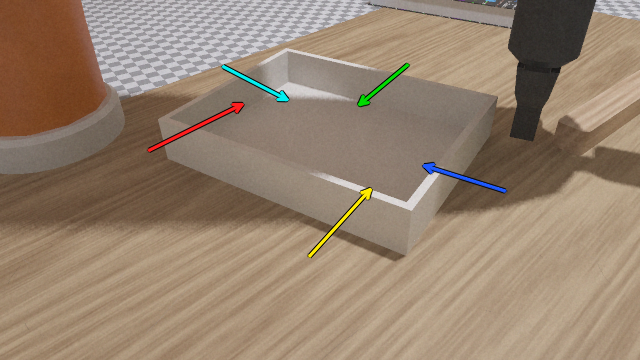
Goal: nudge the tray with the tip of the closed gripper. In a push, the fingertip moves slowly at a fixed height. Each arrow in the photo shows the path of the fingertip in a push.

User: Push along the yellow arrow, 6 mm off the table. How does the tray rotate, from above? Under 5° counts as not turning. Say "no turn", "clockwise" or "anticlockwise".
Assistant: anticlockwise
